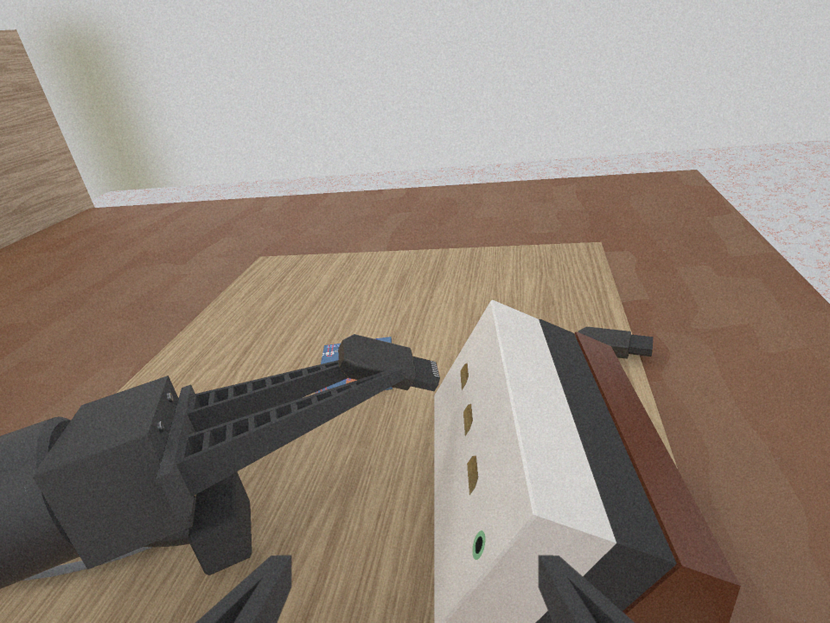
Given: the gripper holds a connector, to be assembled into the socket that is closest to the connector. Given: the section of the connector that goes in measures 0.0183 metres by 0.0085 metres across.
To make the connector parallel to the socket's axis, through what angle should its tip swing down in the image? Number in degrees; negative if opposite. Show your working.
Tip at (435, 374)
50 mm back along its center line: (352, 355)
If it were straight, that would be at (353, 343)
The difference has a component of 11.6 px down in the image
At about 1.85 px/mm, that's 11.6 / 1.85 = 6.3 mm
Its back end leans asin(6.3 / 50) = 7° that way, so its tip points up in the image
Final answer: 7
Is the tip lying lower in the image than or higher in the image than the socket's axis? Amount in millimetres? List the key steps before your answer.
Tip at (435, 374), socket at (464, 375)
Gap along the axis ≈ 16.6 mm
Pushed straight in, it lands at (461, 384)
Its miss has a component of 10.2 px down in the image
Scale that way ≈ 1.74 px/mm
Offset = 10.2 / 1.74 = 5.9 mm
Final answer: lower, 5.9 mm
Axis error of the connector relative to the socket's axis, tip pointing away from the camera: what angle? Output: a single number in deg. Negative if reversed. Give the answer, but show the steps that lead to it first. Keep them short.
If it were straight, the connector would be seen about 75° from end-on
It's seen about 64° from end-on
Its back end leans 75 - 64 = 11° toward the camera, so its tip points away from the camera
Final answer: 11
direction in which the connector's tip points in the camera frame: [0.90, 0.25, 0.37]
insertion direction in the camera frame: [0.91, 0.37, 0.18]
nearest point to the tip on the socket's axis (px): (438, 364)
